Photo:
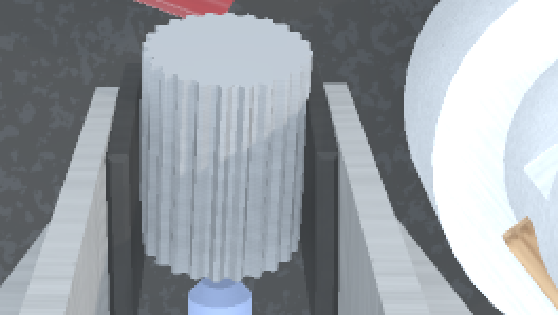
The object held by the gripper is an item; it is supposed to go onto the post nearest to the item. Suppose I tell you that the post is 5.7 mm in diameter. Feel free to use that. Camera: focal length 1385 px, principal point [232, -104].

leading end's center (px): [218, 233]
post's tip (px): [219, 281]
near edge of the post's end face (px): [219, 288]
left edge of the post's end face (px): [201, 281]
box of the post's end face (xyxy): [202, 274, 237, 288]
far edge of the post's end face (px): [219, 274]
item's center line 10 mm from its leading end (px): [223, 134]
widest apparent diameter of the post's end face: 35 px
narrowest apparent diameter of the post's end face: 14 px
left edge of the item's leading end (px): [144, 231]
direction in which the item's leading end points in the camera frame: [-0.04, 0.94, 0.34]
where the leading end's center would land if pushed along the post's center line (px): [219, 280]
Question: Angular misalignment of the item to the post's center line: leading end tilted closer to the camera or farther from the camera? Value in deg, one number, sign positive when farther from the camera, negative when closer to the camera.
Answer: 13
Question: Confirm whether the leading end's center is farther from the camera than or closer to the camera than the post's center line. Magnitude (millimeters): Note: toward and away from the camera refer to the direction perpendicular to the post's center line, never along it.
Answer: 0.0 mm
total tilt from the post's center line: 13°
